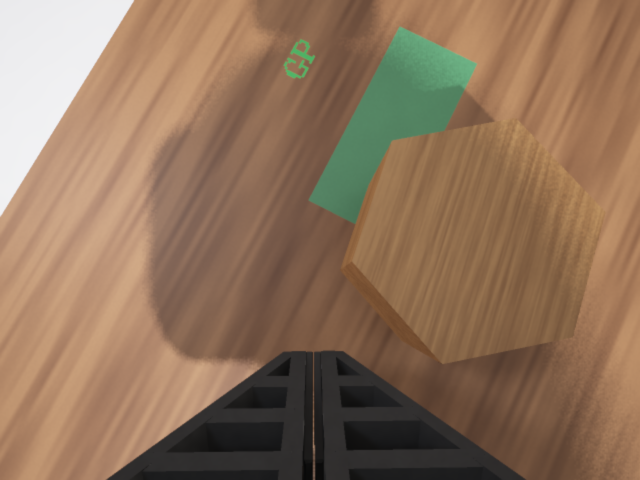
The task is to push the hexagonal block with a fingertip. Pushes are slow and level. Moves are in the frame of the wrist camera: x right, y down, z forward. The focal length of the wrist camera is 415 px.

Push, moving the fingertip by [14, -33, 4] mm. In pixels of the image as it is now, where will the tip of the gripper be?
[376, 228]

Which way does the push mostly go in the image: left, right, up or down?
up

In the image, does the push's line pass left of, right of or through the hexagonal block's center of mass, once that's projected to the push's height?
Left of it

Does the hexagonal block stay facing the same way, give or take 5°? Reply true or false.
false

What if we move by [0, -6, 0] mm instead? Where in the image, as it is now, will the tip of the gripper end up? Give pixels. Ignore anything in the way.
[313, 349]

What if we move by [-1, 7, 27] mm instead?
[311, 369]
